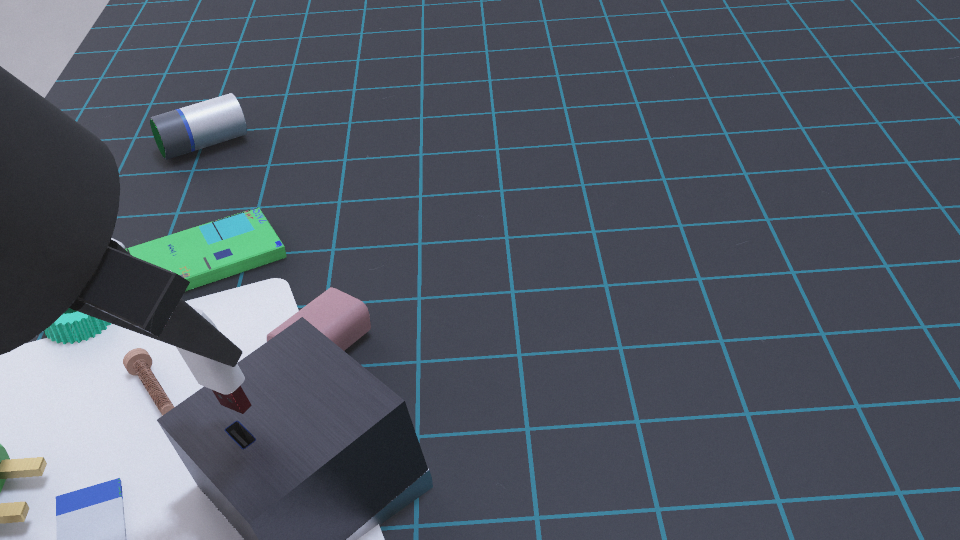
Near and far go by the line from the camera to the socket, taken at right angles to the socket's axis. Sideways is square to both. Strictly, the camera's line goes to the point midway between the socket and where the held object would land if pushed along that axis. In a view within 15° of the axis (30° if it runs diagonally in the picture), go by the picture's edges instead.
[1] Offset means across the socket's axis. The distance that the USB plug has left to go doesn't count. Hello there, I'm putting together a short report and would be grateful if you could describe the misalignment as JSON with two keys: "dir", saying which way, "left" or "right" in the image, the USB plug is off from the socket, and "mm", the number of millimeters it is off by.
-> {"dir": "right", "mm": 3.5}
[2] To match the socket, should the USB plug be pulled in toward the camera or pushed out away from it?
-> Pulled in
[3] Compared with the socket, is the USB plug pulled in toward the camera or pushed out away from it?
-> Pushed out
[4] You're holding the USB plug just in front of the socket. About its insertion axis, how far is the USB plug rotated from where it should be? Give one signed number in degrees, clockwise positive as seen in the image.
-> -14°
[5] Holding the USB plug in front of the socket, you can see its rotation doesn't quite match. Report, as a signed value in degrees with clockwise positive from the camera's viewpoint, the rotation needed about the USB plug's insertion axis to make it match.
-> +14 degrees
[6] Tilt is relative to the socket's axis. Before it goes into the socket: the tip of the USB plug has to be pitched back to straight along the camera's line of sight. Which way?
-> Away from the lens
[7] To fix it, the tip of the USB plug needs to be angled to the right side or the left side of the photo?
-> It needs to be angled to the left side.
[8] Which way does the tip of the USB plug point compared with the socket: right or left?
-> Right
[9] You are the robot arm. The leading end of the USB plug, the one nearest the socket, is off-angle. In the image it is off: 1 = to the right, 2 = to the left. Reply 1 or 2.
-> 1
